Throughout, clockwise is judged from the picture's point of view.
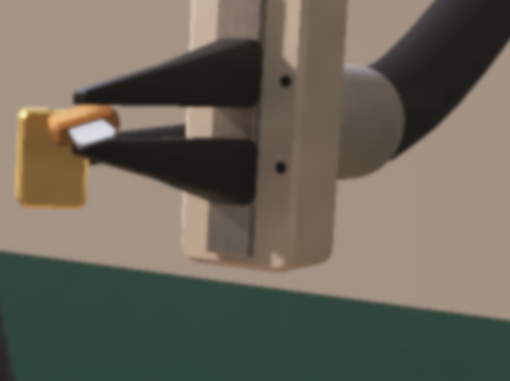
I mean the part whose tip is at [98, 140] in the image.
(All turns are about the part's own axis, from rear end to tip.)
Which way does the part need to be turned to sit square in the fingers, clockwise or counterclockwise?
clockwise
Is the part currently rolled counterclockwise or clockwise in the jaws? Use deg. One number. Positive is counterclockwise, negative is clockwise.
18.5
